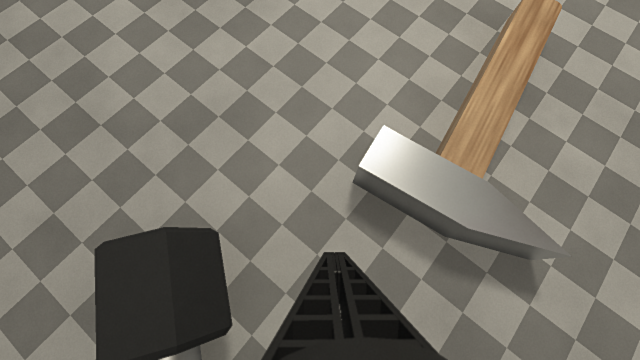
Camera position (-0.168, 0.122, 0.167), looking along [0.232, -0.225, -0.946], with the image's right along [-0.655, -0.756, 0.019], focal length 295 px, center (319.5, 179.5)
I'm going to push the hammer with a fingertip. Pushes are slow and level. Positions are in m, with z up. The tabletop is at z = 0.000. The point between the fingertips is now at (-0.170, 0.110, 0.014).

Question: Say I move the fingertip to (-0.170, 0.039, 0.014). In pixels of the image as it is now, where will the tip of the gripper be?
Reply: (429, 179)

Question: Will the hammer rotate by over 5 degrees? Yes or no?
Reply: Yes

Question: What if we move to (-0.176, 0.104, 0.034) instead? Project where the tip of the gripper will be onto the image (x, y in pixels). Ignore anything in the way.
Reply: (358, 265)

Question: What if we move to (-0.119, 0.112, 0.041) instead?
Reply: (259, 178)
